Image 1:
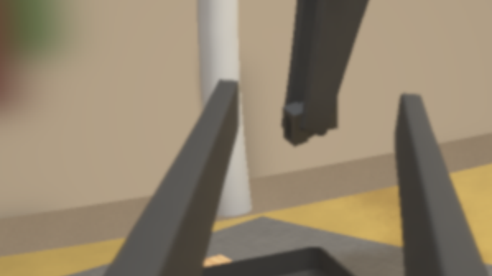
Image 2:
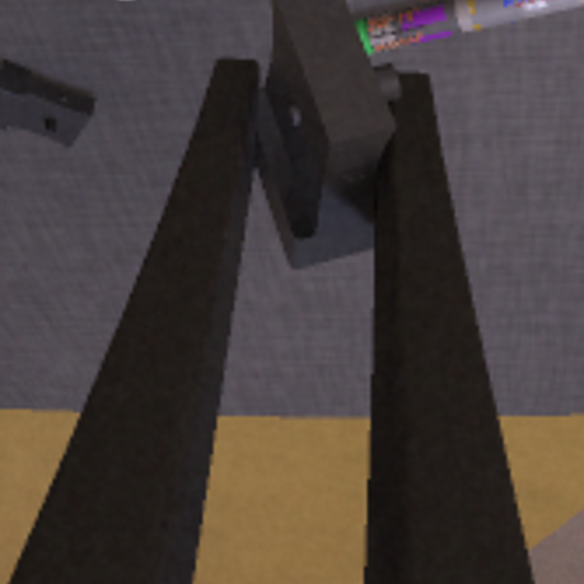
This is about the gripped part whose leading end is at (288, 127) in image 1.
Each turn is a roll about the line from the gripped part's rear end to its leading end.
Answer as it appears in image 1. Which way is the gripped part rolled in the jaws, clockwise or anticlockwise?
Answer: Clockwise
